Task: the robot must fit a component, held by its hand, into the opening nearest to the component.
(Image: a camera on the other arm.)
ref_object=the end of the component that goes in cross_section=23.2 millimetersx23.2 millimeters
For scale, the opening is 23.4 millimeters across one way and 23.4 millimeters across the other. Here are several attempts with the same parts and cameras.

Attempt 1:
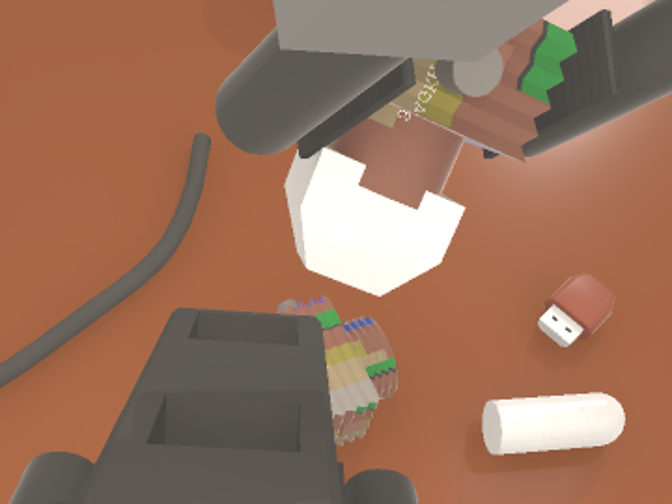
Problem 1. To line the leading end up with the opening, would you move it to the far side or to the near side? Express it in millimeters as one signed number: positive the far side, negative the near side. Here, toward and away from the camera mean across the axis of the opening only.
-8.4
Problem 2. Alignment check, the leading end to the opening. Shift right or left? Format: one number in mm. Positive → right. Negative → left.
-16.4
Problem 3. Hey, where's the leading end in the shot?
(337, 273)
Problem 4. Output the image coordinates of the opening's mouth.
(228, 420)
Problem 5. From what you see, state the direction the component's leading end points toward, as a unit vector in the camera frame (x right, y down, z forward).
[-0.38, 0.87, 0.32]

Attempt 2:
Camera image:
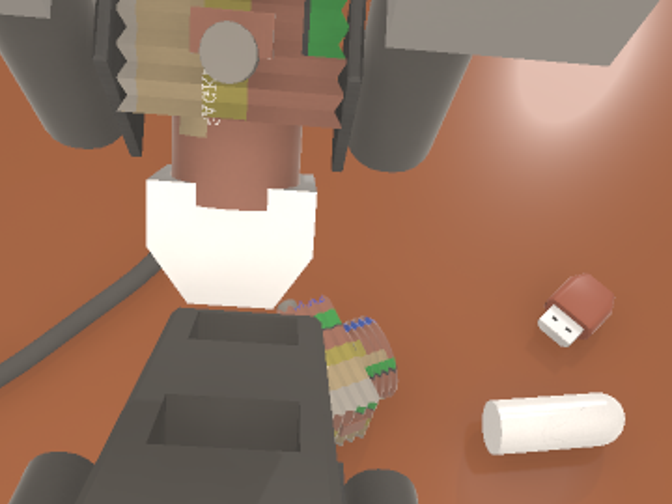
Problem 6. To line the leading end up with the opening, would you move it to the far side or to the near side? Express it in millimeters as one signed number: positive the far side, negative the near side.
0.0
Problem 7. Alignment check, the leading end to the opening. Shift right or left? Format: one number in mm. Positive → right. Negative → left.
0.0
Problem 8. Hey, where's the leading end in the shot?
(232, 296)
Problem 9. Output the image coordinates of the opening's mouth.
(228, 420)
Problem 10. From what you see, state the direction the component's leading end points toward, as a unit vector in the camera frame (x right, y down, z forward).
[-0.08, 0.92, 0.38]

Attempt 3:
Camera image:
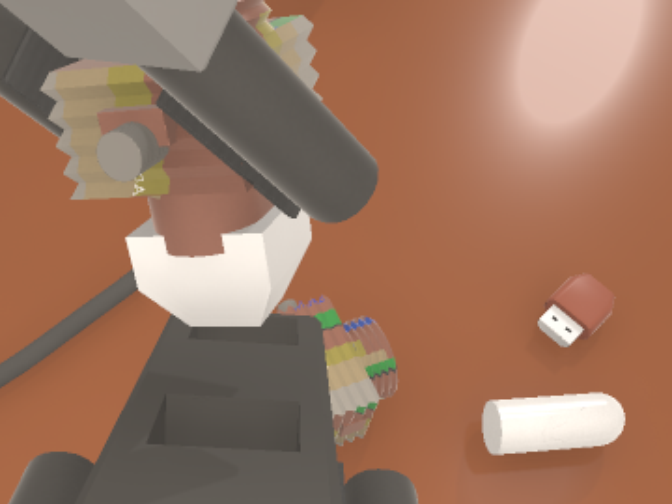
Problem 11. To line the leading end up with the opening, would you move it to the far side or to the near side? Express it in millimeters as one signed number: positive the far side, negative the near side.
-17.3
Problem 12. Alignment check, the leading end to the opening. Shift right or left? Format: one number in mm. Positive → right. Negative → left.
-0.9
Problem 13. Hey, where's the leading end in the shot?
(237, 311)
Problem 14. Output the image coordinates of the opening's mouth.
(228, 420)
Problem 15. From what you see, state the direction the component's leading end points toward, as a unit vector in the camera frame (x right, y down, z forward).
[0.12, 0.85, 0.52]

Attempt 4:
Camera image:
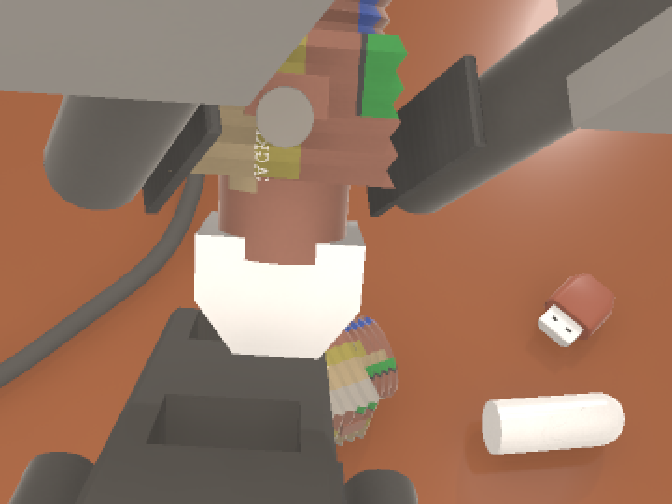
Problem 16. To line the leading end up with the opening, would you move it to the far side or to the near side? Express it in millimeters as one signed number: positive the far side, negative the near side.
3.7
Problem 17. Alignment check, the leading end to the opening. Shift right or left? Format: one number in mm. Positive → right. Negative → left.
-7.1
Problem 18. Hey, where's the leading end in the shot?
(276, 344)
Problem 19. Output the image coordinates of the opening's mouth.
(228, 420)
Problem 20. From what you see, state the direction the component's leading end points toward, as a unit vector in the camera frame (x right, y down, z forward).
[-0.07, 0.92, 0.37]

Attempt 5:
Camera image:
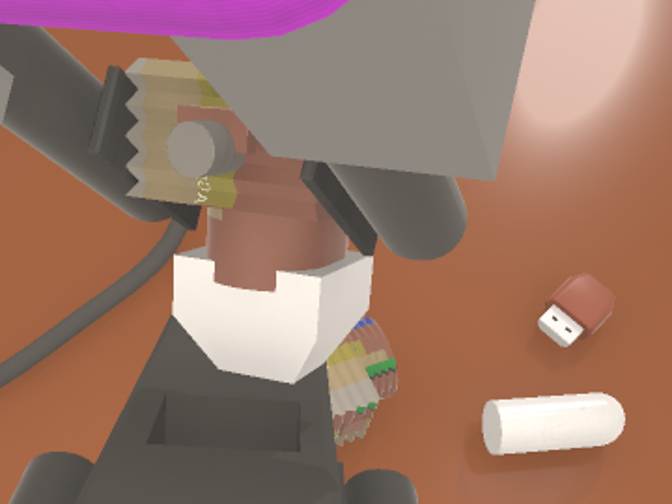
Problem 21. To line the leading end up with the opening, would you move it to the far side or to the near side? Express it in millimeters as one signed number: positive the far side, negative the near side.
0.0
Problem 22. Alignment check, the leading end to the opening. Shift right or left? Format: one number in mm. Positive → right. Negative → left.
-6.7
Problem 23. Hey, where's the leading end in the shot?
(272, 366)
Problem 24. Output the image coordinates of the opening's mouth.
(228, 420)
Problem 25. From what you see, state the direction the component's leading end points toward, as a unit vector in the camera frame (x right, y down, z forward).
[-0.08, 0.92, 0.38]

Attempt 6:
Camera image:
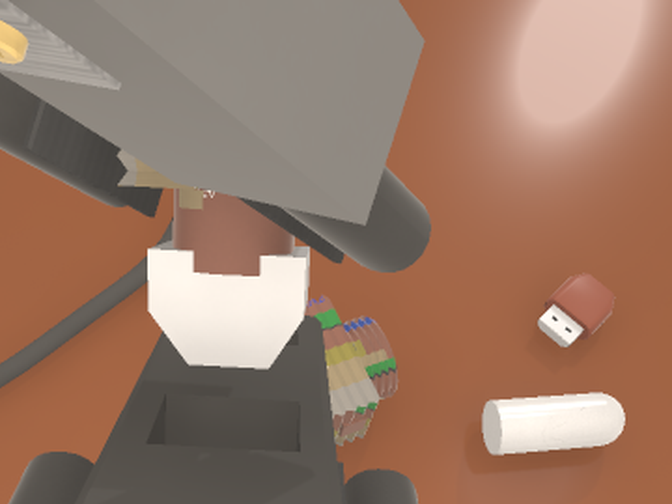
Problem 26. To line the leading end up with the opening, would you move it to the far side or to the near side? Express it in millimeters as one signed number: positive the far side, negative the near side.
-4.0
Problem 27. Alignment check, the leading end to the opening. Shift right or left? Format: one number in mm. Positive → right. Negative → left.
-0.3
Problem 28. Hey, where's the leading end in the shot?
(232, 359)
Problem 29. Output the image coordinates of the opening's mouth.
(228, 420)
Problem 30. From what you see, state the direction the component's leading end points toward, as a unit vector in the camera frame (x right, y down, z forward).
[-0.06, 0.96, 0.28]

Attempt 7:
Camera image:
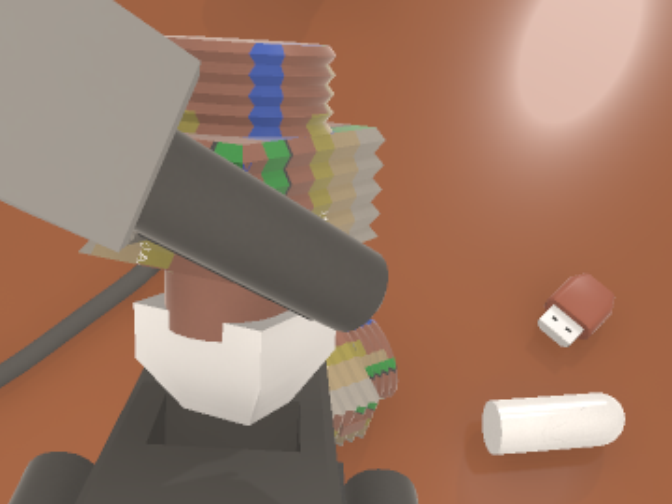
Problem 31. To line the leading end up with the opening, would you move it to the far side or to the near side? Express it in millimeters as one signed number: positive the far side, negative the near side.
-3.4
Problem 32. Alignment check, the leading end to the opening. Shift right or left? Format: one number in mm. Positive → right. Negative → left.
-1.4
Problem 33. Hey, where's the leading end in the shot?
(237, 404)
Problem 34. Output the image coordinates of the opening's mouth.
(228, 420)
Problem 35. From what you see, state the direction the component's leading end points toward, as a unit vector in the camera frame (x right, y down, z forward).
[-0.06, 0.91, 0.42]
